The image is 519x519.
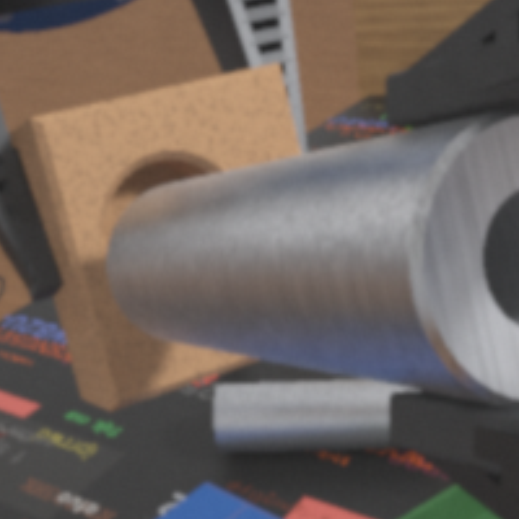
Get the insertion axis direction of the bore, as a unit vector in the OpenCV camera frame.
[-0.36, 0.00, 0.93]
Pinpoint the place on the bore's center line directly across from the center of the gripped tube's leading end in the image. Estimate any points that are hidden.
[213, 226]
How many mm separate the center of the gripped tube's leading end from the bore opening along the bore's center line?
21 mm
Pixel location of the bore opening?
[175, 230]
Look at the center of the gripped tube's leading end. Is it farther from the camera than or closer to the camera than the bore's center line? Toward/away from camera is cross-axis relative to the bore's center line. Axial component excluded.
closer
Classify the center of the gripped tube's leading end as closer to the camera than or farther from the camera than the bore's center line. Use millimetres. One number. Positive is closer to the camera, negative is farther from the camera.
7
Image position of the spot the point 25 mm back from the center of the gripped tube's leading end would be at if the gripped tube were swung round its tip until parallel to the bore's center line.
[234, 260]
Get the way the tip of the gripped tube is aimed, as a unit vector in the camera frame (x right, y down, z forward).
[-0.38, 0.00, 0.93]
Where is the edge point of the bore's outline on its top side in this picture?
[170, 158]
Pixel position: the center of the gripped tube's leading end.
[182, 262]
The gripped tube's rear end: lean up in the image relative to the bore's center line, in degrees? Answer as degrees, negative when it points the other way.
-0.5
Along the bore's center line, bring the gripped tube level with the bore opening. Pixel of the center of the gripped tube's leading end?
[148, 264]
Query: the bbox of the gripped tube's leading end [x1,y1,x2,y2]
[107, 183, 253, 342]
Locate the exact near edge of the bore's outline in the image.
[106, 235]
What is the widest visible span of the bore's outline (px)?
144
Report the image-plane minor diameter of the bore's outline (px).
134
